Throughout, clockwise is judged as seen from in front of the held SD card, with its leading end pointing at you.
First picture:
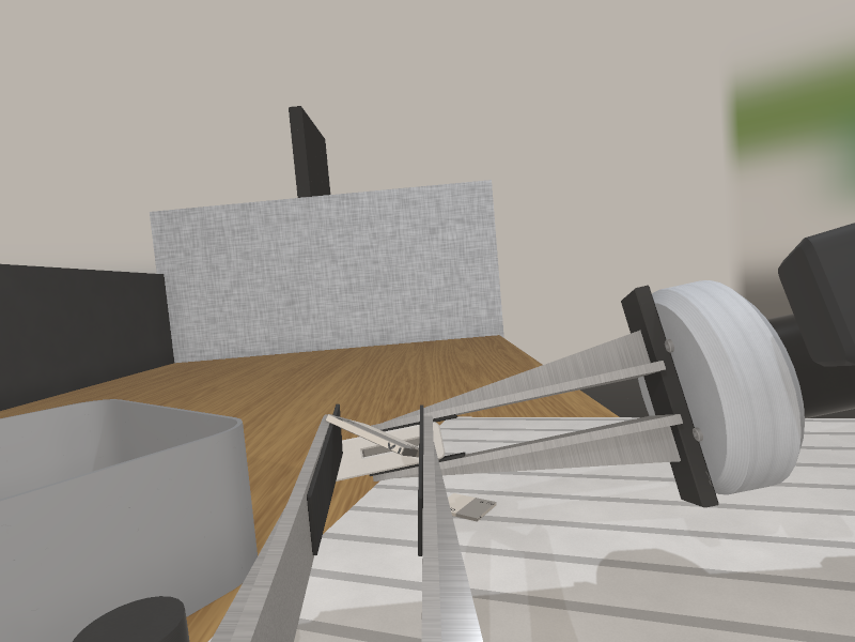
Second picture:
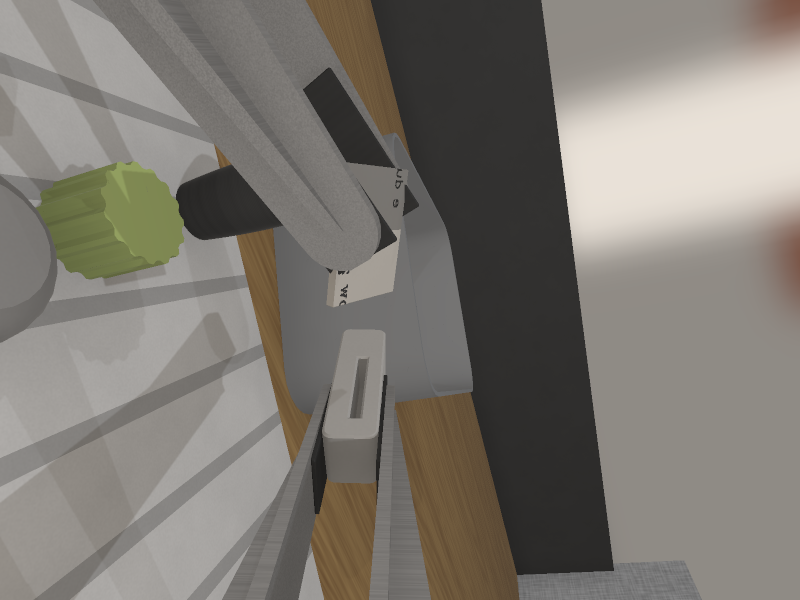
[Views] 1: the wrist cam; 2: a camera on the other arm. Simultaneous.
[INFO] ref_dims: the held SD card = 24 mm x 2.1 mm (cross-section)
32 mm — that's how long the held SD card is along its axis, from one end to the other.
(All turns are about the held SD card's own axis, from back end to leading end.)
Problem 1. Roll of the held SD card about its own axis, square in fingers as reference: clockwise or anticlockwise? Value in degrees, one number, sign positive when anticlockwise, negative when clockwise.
+22
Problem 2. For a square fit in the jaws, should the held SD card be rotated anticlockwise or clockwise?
clockwise
